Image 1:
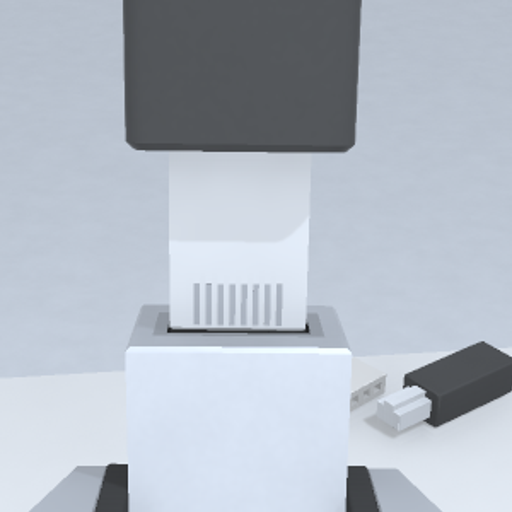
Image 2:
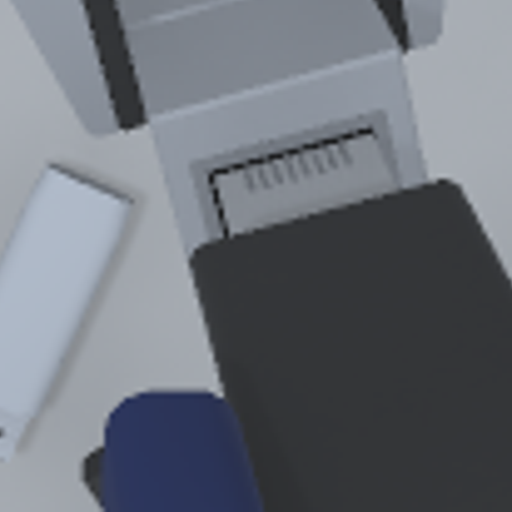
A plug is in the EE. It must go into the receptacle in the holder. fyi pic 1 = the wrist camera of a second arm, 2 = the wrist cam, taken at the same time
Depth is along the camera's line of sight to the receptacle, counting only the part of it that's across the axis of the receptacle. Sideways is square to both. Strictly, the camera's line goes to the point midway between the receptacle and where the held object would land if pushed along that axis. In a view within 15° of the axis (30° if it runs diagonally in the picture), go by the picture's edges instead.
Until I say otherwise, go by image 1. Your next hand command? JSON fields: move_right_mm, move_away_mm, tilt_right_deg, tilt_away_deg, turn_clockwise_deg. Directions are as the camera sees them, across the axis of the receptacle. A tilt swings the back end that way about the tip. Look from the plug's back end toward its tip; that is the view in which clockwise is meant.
{"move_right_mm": 0.1, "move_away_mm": 0.0, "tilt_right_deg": 0, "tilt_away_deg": 0, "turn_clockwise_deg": 0}
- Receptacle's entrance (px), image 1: (238,324)
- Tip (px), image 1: (237,322)
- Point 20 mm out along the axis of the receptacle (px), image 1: (240,84)
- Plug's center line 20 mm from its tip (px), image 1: (240,82)
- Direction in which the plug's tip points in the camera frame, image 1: [-0.01, 0.94, 0.35]
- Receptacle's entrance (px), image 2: (299,191)
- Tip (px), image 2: (301,192)
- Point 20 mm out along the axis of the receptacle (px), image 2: (355,334)
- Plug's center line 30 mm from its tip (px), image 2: (389,422)
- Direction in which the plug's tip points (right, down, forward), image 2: [-0.02, -0.48, 0.87]
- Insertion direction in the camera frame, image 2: [-0.03, -0.48, 0.88]
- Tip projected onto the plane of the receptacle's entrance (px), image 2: (300,191)
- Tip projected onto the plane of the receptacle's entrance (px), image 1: (237,324)
